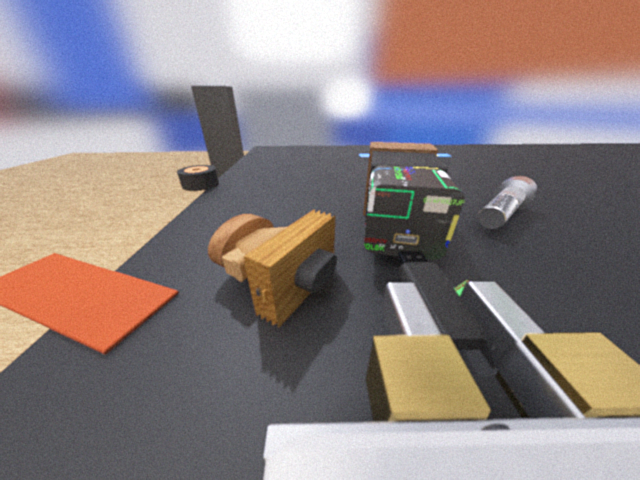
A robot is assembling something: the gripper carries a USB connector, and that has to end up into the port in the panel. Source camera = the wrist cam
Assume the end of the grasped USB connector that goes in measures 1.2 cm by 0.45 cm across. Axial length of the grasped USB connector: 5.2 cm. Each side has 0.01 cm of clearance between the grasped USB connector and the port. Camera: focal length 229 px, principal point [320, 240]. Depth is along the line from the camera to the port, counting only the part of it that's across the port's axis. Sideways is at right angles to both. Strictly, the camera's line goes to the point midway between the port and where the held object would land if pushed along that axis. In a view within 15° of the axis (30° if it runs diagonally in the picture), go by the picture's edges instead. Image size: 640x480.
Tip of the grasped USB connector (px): [409, 254]
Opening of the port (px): [406, 239]
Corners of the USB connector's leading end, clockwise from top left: [398, 250], [421, 250], [419, 257], [397, 257]
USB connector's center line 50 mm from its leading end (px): [459, 338]
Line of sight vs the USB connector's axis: 41°
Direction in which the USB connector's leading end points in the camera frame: [-0.02, -0.53, 0.85]
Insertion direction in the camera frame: [0.21, -0.52, 0.83]
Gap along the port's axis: 15.5 mm
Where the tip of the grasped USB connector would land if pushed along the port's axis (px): [405, 239]
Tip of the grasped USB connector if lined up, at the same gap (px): [409, 254]

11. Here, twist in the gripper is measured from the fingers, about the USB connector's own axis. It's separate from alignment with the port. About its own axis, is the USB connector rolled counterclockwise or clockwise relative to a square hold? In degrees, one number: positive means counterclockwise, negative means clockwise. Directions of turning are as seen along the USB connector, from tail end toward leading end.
0

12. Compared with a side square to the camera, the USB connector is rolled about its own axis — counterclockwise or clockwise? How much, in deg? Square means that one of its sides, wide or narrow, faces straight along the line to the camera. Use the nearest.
Clockwise, 35°
